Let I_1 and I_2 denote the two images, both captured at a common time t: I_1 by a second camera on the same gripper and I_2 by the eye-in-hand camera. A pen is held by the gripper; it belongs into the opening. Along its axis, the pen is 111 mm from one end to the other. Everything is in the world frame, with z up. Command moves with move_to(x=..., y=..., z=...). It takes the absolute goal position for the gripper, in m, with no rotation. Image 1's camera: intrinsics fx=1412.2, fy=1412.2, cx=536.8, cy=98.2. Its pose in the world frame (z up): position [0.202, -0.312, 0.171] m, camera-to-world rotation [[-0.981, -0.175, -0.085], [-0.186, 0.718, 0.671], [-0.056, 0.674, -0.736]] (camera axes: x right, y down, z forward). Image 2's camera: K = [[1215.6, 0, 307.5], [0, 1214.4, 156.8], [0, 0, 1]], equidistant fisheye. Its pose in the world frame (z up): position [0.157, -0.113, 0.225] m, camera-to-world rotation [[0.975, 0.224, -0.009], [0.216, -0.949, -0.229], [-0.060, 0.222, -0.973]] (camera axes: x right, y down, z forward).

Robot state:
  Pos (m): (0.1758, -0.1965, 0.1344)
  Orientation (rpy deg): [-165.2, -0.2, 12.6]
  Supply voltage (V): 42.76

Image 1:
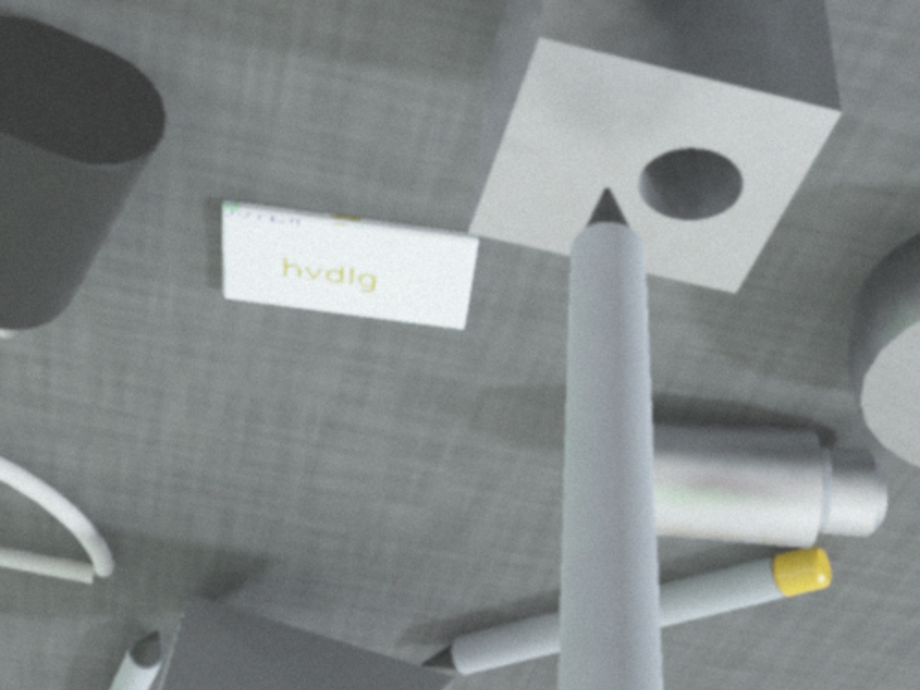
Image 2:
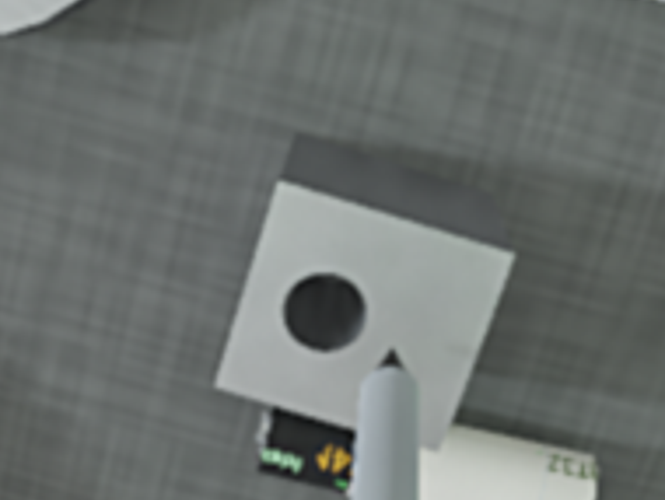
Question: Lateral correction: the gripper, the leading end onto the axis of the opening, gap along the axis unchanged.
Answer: move_to(x=0.1641, y=-0.1947, z=0.1344)
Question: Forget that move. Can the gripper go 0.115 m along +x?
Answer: move_to(x=0.2908, y=-0.1965, z=0.1344)
